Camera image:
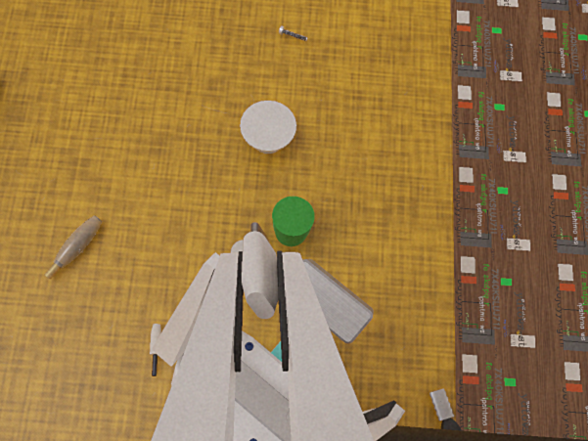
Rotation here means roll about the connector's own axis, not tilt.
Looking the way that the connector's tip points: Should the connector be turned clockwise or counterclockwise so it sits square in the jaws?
Clockwise
